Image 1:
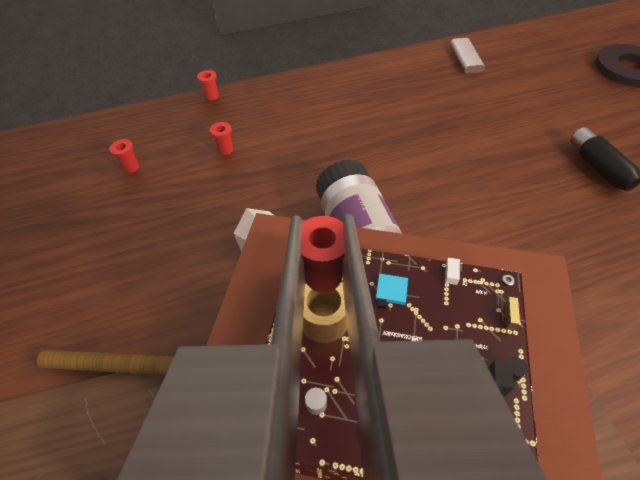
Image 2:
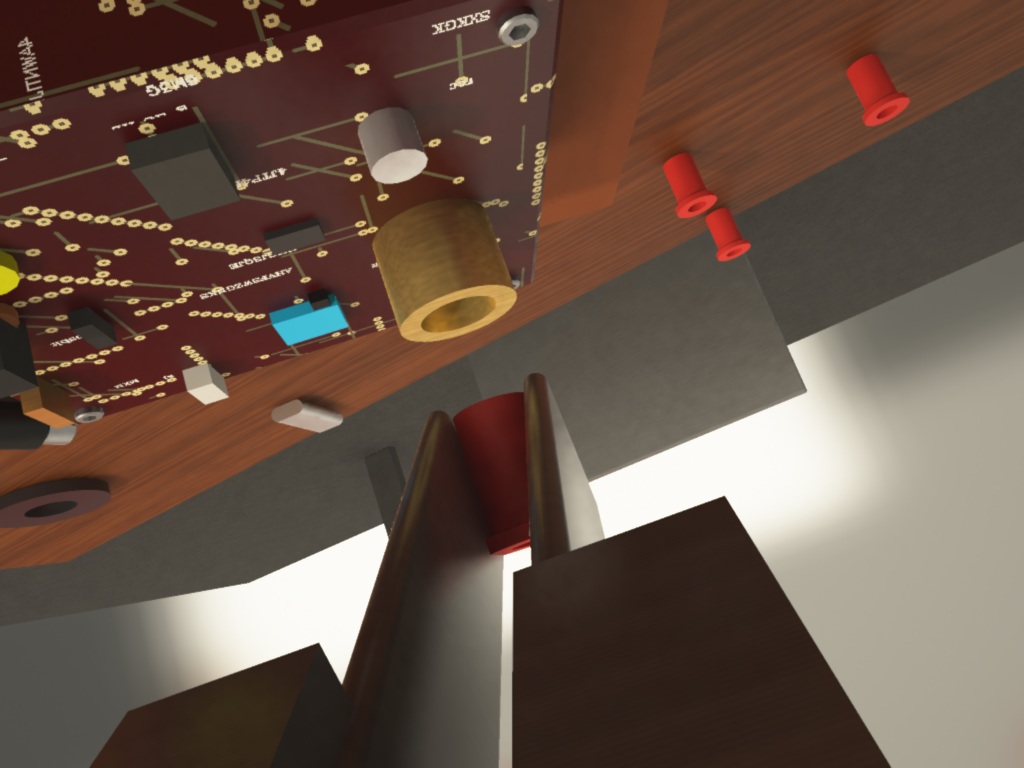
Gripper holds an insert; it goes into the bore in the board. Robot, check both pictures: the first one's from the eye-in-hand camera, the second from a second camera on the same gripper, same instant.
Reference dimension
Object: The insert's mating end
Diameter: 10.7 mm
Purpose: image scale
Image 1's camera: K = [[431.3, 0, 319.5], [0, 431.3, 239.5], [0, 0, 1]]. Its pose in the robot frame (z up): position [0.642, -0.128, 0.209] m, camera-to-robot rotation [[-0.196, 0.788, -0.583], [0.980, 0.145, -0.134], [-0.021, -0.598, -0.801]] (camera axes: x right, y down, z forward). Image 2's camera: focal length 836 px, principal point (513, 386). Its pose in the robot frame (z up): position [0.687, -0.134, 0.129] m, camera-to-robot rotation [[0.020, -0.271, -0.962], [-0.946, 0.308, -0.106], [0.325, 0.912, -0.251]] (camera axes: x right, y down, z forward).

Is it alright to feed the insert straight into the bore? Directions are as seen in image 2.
Yes. It's lined up and straight, so slide it straight in.
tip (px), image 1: (323, 276)
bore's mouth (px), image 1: (323, 300)
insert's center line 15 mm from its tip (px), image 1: (322, 246)
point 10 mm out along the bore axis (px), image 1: (323, 284)
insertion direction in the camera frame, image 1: [0.02, 0.60, 0.80]
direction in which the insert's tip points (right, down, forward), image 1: [0.02, 0.60, 0.80]
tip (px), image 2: (490, 407)
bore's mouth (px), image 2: (459, 314)
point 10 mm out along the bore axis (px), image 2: (481, 380)
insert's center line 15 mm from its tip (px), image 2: (526, 513)
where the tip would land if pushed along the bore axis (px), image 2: (458, 315)
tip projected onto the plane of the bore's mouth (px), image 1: (324, 300)
